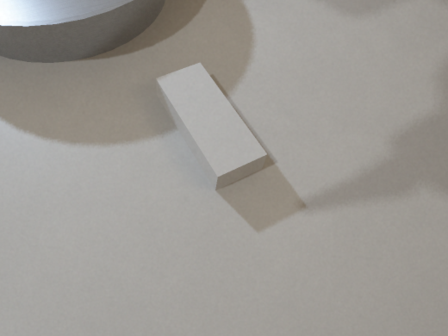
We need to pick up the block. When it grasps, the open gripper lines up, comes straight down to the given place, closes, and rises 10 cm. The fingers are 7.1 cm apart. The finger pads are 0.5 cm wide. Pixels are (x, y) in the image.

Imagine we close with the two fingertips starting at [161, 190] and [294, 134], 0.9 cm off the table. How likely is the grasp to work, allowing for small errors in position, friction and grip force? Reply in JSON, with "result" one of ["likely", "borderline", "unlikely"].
{"result": "likely"}
